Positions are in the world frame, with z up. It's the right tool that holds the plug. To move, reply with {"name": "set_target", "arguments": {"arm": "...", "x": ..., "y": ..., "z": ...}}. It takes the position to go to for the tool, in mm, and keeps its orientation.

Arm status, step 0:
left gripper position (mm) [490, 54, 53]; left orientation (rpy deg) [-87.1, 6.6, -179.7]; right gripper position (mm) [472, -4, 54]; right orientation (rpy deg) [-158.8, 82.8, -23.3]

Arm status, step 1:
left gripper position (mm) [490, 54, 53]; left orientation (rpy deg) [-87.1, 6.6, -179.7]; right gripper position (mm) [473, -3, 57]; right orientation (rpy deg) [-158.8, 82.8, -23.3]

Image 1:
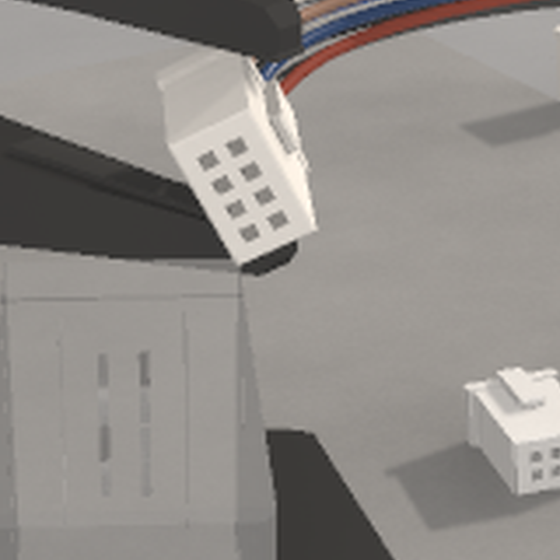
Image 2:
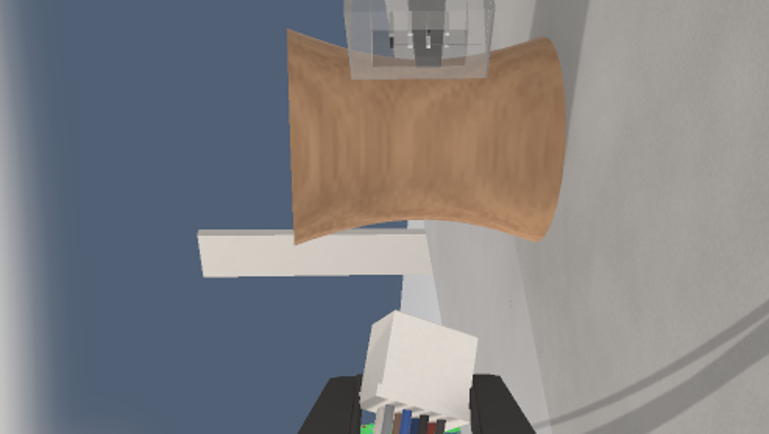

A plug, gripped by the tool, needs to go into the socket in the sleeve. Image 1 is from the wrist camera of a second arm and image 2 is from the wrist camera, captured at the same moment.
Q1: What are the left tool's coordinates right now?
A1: [490, 54, 53]
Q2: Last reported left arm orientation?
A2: [-87.1, 6.6, -179.7]
